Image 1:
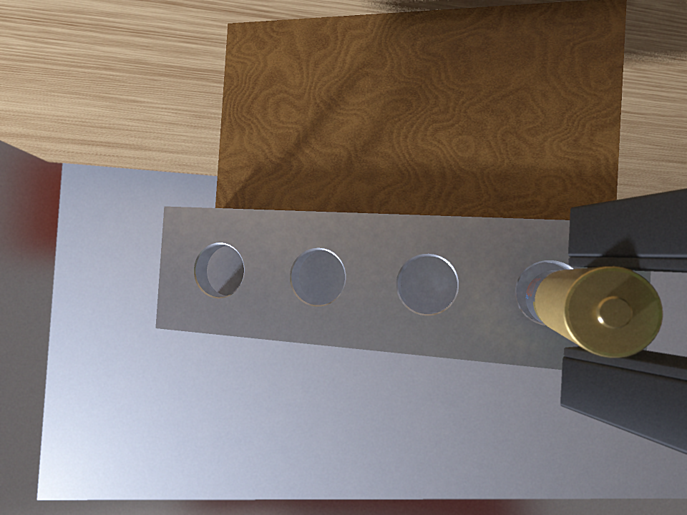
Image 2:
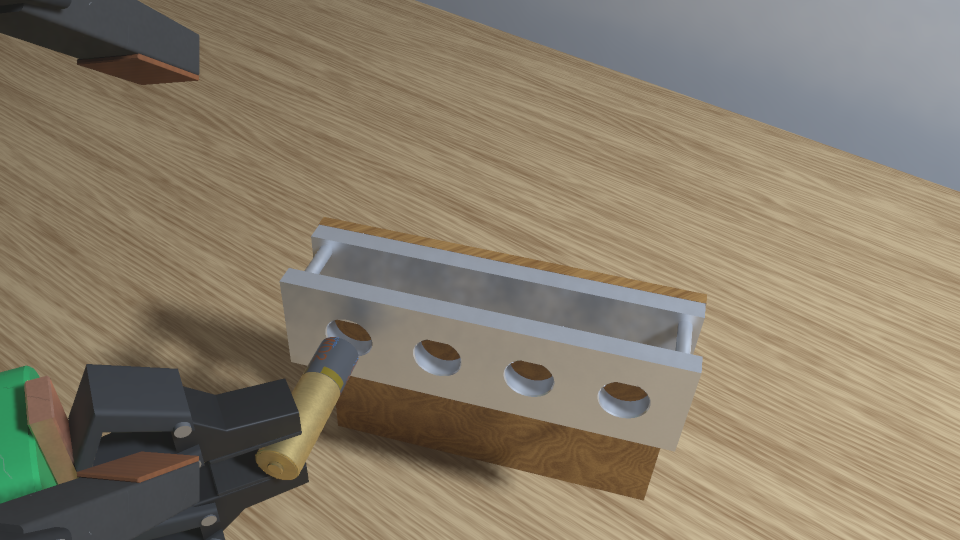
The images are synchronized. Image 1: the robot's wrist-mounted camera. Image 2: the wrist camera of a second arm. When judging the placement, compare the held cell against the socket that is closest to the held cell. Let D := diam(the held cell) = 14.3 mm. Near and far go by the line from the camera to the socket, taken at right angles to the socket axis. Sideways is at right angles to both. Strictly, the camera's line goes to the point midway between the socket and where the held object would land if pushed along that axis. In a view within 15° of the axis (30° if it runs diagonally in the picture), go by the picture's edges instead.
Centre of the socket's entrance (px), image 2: (348, 338)
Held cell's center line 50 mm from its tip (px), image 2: (276, 466)
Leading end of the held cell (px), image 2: (339, 351)
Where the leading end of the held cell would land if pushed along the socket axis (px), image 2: (348, 335)

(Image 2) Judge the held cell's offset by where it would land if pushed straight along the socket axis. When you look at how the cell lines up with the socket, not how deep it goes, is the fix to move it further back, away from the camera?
Yes

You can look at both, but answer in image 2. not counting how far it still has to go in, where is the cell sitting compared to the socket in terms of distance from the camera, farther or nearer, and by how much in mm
nearer, 0.9 mm

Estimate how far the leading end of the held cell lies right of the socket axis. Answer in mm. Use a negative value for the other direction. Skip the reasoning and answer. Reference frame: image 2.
-0.5
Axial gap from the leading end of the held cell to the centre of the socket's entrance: 8.0 mm
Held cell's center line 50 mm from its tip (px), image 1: (612, 312)
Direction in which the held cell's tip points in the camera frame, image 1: [0.24, 0.04, 0.97]
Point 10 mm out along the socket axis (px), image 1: (556, 294)
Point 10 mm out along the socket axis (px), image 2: (338, 357)
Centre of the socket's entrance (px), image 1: (549, 293)
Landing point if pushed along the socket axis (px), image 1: (549, 296)
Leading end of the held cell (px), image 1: (555, 298)
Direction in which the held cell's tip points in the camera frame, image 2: [0.24, -0.61, 0.75]
